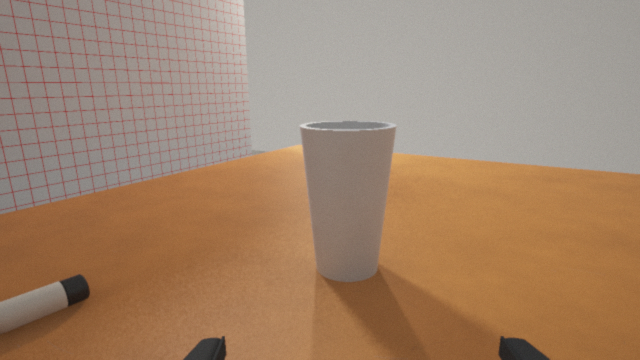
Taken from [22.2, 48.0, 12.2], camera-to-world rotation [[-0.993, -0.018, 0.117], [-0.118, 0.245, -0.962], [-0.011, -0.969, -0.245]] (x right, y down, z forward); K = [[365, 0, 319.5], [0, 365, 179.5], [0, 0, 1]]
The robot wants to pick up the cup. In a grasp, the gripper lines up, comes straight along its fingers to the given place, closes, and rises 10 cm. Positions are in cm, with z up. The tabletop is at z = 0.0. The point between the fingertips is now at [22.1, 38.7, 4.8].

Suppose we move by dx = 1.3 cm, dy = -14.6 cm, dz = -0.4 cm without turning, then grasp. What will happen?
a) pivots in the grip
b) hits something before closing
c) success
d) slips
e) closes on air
c

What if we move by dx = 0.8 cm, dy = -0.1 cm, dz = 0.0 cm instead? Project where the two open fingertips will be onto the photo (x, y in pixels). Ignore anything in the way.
[199, 341] and [468, 341]

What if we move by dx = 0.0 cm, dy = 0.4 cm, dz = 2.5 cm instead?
[213, 277] and [514, 276]

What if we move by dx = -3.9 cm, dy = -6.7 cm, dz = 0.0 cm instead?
[361, 252] and [536, 252]
